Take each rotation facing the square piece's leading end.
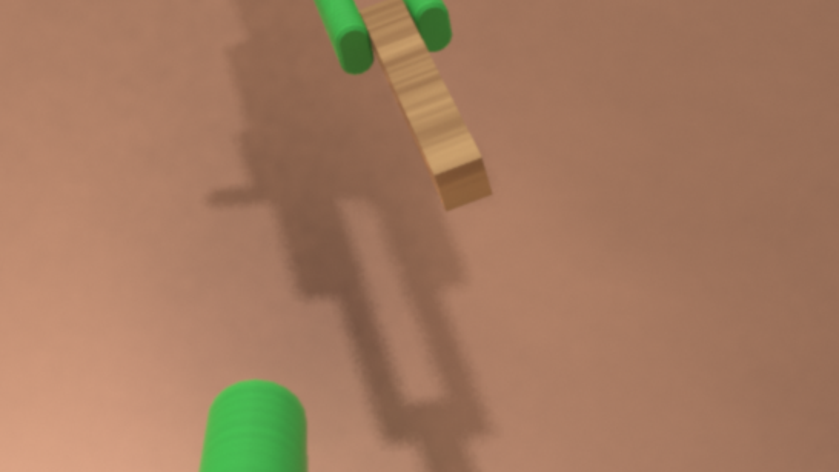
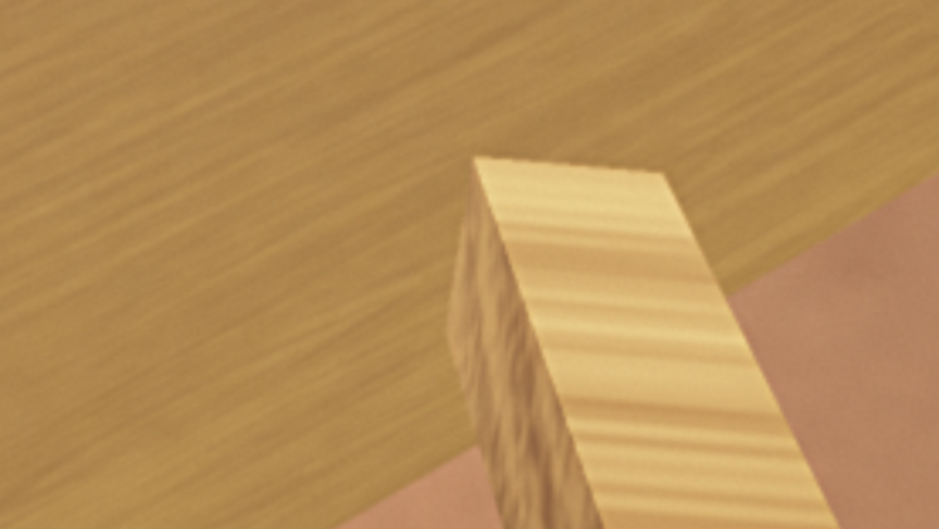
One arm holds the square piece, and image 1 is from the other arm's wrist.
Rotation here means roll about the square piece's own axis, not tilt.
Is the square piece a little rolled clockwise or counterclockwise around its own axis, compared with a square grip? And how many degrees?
5° counterclockwise
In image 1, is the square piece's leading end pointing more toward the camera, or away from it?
Toward
